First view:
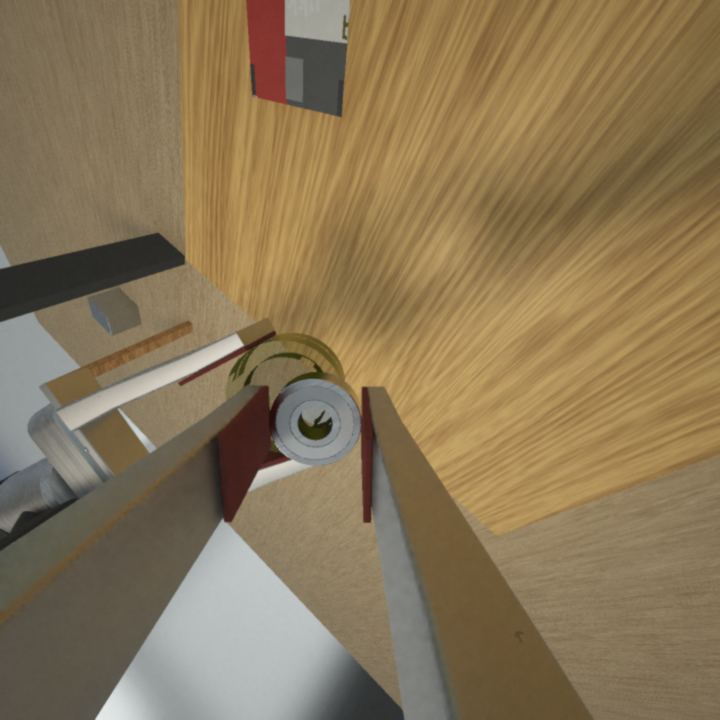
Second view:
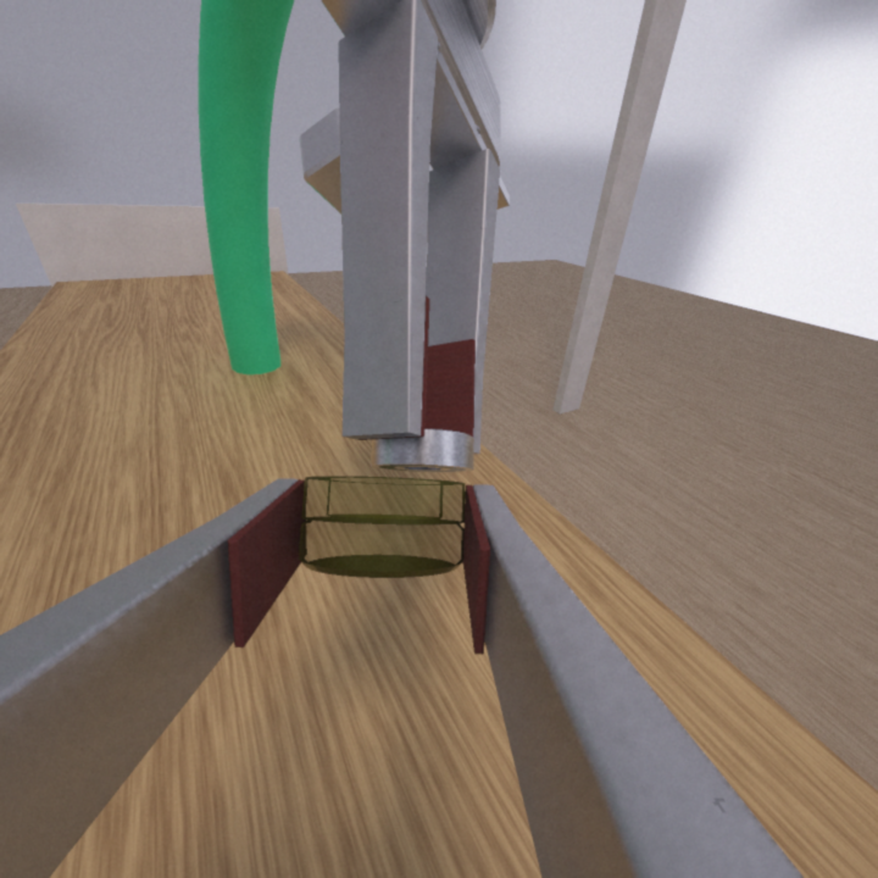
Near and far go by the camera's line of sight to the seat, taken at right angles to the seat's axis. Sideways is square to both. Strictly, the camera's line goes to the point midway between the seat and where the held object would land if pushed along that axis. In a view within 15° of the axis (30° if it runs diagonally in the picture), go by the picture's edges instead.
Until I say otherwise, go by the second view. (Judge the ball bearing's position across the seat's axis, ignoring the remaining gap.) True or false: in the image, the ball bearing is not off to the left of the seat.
True

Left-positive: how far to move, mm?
10.9 mm

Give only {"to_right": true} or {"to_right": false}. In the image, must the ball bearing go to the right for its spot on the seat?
{"to_right": false}

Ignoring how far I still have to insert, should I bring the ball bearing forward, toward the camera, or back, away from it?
I should bring it forward.

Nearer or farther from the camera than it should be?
farther
